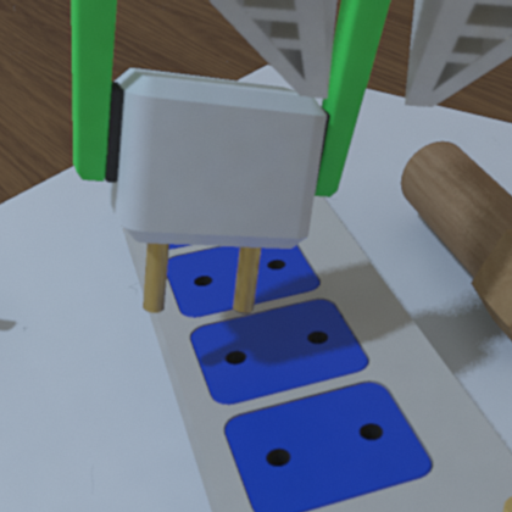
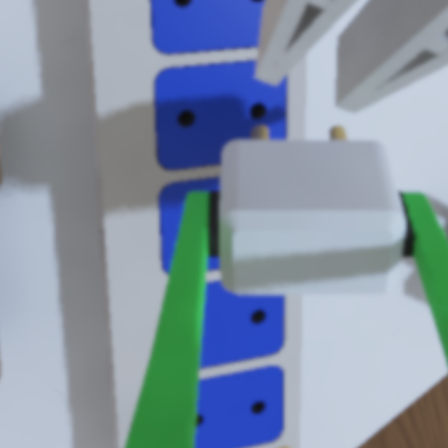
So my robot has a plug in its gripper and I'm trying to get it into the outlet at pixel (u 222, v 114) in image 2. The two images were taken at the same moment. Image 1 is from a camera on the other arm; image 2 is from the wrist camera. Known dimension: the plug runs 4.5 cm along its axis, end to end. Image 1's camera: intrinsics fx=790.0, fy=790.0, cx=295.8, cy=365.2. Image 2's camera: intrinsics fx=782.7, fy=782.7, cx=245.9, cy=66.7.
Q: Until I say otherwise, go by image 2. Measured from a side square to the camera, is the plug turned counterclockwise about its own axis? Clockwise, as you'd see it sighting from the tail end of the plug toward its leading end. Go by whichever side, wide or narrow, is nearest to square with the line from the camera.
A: No
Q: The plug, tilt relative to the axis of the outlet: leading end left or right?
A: Right
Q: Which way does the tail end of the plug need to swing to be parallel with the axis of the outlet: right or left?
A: Right
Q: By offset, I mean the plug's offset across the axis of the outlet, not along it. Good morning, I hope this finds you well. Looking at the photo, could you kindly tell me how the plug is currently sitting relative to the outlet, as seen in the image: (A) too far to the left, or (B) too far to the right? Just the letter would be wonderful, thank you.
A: B
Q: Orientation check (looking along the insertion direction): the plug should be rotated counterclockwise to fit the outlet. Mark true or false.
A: False
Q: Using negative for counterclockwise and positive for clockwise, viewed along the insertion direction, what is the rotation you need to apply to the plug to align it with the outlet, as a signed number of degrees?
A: +2°
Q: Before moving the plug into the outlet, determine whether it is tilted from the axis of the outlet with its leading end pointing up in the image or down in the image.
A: Up
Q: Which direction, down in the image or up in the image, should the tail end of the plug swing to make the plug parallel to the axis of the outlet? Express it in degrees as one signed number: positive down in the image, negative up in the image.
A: -14
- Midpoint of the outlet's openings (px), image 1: [277, 347]
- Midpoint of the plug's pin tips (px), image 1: [199, 310]
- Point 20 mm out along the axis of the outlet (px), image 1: [271, 272]
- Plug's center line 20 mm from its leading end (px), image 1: [208, 215]
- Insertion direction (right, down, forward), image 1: [0.04, 0.75, 0.66]
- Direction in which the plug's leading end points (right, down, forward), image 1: [-0.14, 0.91, 0.39]
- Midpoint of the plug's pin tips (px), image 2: [298, 130]
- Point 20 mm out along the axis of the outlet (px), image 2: [243, 143]
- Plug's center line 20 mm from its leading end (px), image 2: [303, 183]
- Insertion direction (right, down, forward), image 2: [-0.28, -0.28, 0.92]
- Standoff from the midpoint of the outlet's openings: 14.0 mm
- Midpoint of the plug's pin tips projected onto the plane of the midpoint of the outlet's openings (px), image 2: [280, 111]
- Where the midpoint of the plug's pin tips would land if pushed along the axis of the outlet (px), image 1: [207, 362]
